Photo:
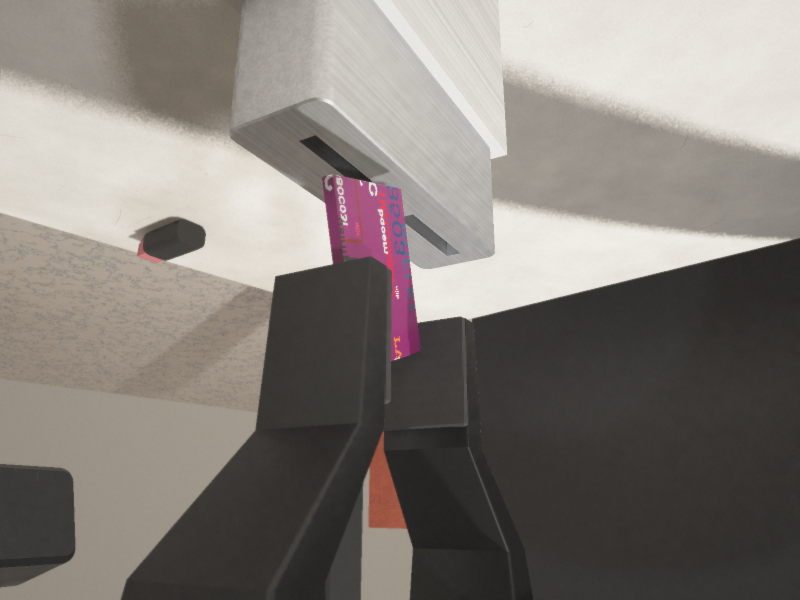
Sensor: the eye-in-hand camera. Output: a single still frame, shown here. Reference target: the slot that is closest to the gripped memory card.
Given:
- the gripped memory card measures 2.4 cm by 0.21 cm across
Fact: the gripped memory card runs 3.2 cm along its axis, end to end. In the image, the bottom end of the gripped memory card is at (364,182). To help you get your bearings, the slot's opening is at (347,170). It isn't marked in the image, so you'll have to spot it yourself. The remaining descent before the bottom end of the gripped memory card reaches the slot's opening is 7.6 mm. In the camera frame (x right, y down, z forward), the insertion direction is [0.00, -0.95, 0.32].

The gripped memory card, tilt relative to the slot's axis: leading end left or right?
Left
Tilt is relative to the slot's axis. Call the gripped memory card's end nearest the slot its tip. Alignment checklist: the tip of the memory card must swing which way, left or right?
right
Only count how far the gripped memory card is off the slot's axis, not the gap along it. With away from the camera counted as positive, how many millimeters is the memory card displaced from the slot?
-9.1 mm
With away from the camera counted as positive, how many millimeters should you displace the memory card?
9.1 mm
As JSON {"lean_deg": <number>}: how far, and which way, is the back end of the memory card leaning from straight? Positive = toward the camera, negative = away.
{"lean_deg": -18.5}
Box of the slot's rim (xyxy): [298, 135, 389, 199]
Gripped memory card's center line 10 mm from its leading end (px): (371,238)
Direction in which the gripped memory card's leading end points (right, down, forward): [-0.12, -0.99, -0.01]
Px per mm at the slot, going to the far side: 2.6
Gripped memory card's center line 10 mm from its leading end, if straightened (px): (363,234)
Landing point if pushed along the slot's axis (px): (365,145)
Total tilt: 20.4 degrees
